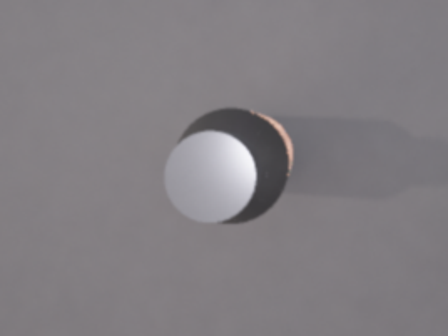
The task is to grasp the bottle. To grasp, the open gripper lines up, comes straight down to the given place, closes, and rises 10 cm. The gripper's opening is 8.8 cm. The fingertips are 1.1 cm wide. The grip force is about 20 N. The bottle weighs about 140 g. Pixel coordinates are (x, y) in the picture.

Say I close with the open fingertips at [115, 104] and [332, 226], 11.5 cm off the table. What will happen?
It's held firmly, and lifts cleanly.
